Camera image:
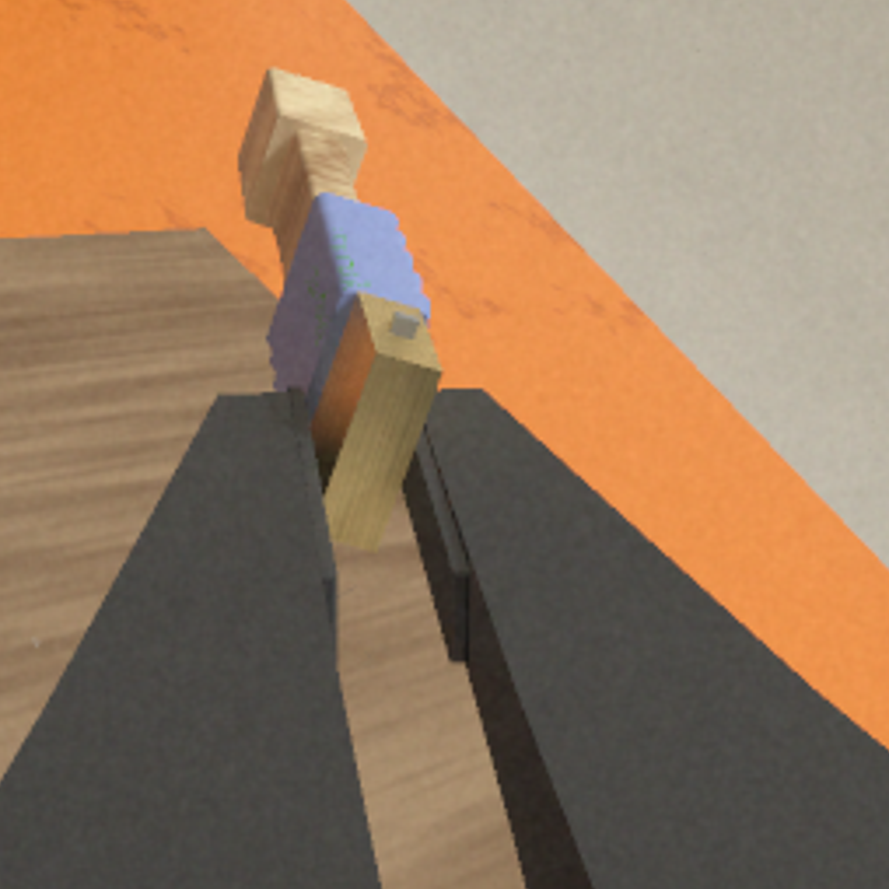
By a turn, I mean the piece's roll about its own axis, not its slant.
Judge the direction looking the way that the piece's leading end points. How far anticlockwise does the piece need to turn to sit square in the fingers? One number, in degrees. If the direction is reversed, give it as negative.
18
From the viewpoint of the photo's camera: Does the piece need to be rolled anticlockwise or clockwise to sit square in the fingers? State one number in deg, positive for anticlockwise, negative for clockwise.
18
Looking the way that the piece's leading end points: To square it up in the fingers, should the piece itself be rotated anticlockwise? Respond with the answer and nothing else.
yes
